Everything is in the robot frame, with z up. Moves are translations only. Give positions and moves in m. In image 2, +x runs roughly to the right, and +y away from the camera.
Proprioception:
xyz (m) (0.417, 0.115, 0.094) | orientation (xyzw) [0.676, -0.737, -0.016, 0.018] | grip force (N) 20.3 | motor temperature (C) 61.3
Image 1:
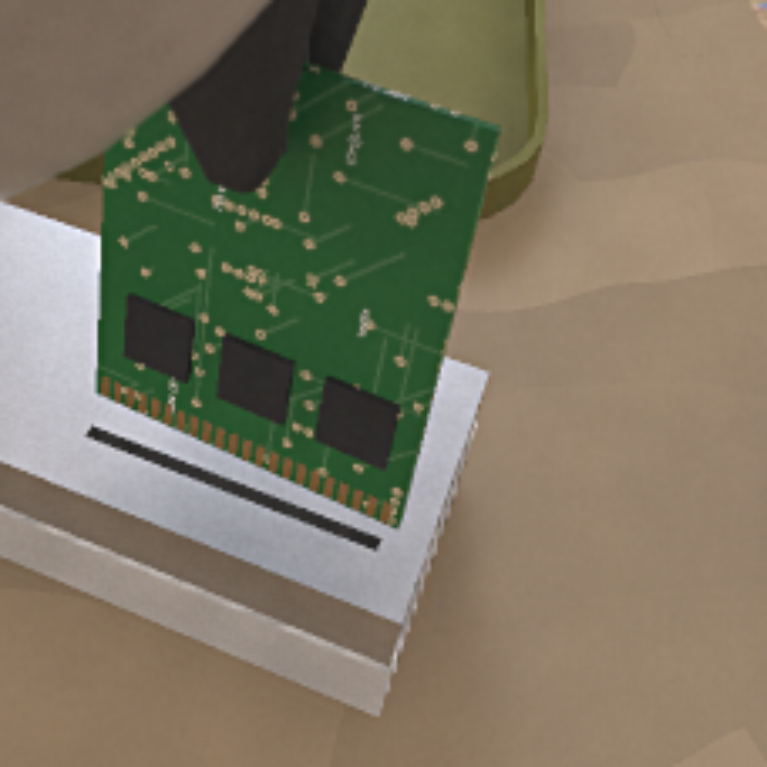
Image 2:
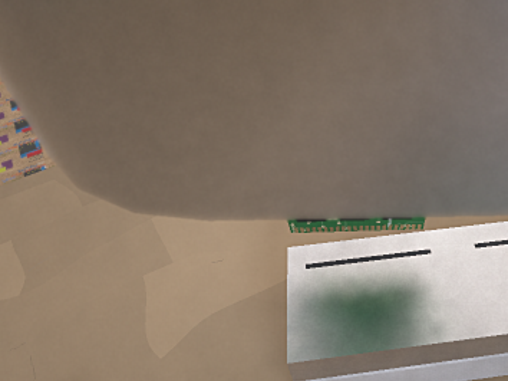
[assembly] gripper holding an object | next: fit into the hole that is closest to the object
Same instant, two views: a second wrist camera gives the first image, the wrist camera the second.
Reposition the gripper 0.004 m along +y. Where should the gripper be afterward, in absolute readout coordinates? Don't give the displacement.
(0.417, 0.119, 0.094)
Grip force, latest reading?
20.3 N
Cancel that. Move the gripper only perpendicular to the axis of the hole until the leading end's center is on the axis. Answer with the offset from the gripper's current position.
(0.003, -0.003, 0.000)
